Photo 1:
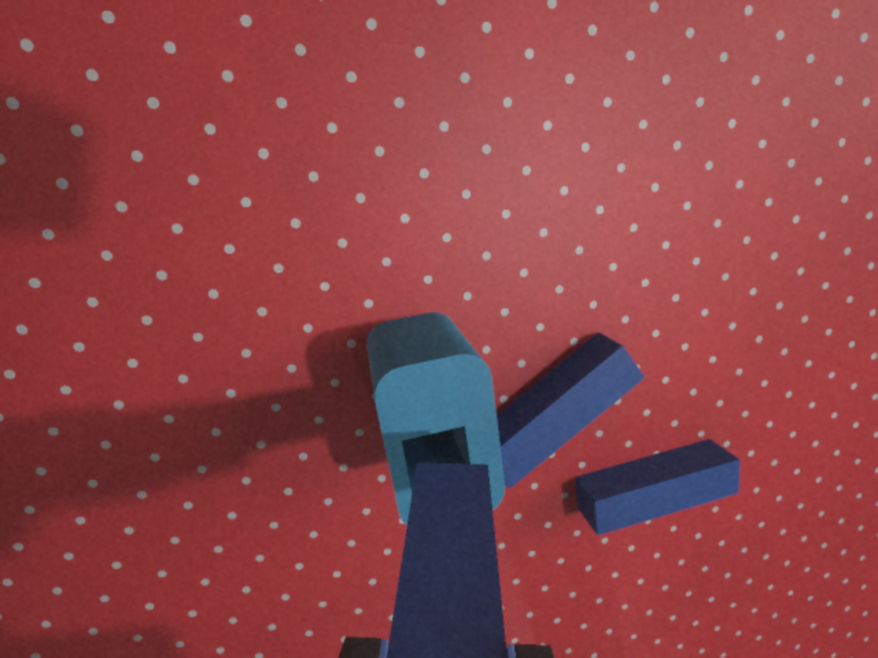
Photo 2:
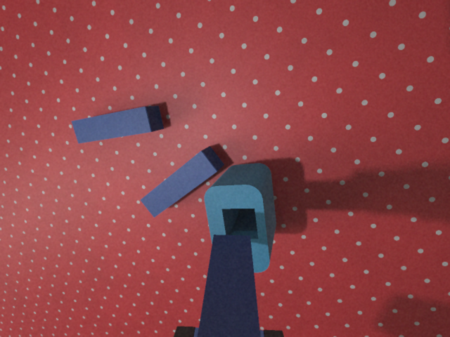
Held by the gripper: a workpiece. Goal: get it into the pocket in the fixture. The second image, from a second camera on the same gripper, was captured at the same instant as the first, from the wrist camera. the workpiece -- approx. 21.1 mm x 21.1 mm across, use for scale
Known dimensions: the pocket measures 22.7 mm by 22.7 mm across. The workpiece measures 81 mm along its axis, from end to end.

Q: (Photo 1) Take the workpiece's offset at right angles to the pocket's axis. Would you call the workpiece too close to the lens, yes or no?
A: Yes
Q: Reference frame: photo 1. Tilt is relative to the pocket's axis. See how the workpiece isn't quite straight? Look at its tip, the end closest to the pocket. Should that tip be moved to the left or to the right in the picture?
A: Left
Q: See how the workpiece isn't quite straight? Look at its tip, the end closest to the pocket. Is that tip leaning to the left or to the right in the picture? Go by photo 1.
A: Right
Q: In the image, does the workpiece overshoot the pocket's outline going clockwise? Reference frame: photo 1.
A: Yes.
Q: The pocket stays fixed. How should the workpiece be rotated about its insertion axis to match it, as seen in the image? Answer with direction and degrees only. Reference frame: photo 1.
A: counterclockwise 8.8 degrees
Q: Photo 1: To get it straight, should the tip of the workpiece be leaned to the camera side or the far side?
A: Lean it 4.3° to the camera side.
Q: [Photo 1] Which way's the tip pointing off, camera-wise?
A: Away from the camera.
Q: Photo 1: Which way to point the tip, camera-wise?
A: Toward the camera.
